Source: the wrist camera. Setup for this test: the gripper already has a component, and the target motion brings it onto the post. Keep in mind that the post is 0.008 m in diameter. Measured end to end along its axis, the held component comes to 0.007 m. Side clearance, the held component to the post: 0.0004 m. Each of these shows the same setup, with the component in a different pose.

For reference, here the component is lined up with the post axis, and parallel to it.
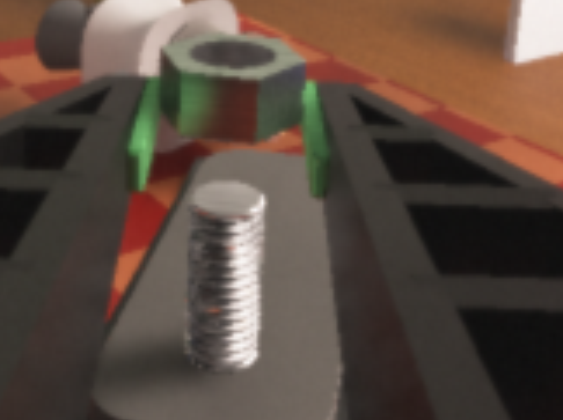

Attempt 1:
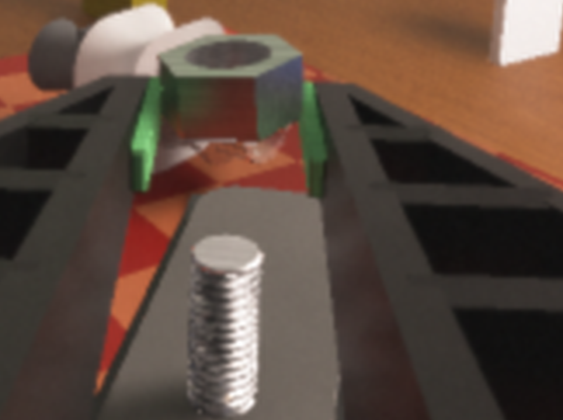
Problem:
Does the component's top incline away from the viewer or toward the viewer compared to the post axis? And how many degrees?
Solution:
0°
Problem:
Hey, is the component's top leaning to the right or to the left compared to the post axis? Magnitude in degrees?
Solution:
6° left
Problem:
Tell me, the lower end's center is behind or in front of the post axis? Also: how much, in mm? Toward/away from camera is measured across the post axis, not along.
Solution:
3.2 mm in front
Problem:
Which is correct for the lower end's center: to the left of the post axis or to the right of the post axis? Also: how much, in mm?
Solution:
0.1 mm right
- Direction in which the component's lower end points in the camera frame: [0.06, 0.96, 0.26]

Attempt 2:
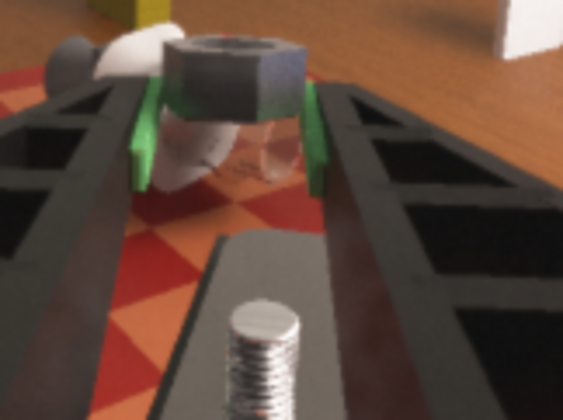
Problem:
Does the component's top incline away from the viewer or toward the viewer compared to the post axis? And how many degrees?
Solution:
11° away
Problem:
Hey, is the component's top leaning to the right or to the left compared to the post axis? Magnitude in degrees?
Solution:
1° left
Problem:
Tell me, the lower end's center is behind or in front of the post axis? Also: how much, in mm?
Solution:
2.9 mm in front
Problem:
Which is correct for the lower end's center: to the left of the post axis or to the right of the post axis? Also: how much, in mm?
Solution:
4.5 mm left
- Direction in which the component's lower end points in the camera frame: [-0.03, 1.00, 0.08]

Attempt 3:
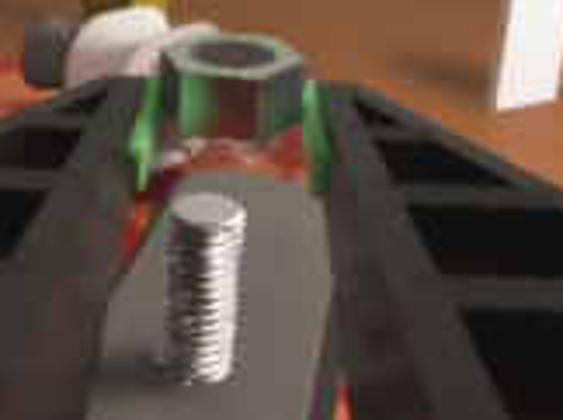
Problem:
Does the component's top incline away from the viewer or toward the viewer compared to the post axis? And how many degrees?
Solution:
2° toward
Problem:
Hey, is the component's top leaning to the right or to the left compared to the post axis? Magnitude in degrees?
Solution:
3° left
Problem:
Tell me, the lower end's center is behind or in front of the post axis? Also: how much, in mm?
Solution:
0.9 mm in front
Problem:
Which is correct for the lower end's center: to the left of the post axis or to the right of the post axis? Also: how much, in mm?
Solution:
1.4 mm right
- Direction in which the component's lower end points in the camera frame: [-0.04, 0.96, 0.26]

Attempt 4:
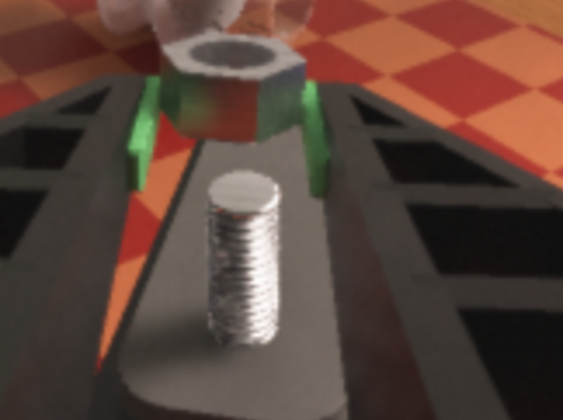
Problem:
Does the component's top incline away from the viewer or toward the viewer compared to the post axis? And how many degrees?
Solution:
9° away
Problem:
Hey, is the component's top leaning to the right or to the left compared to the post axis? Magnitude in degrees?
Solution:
2° right
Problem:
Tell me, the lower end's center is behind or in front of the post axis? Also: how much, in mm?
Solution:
0.8 mm in front
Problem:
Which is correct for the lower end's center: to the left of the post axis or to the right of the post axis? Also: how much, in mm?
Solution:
1.4 mm left
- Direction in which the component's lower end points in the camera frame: [-0.04, 0.96, 0.26]
